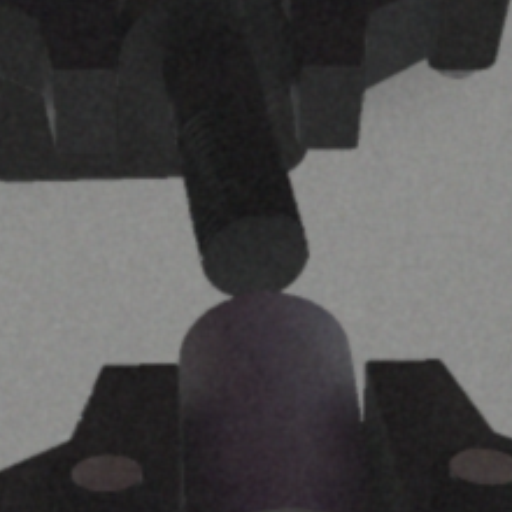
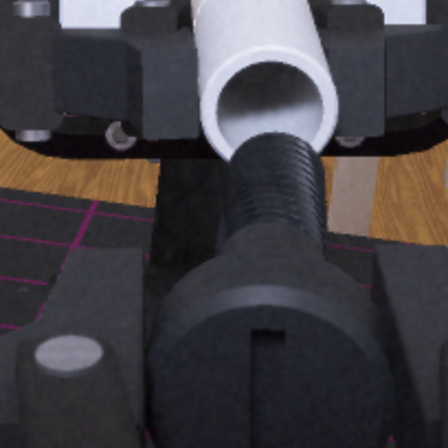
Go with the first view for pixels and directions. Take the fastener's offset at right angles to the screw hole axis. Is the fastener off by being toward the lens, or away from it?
Toward the lens, 2.5 mm.
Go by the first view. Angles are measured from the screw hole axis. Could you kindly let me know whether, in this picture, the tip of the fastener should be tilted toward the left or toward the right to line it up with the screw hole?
The tip should be tilted toward the left.
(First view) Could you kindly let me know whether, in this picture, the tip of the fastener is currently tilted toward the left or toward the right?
The tip is tilted toward the right.
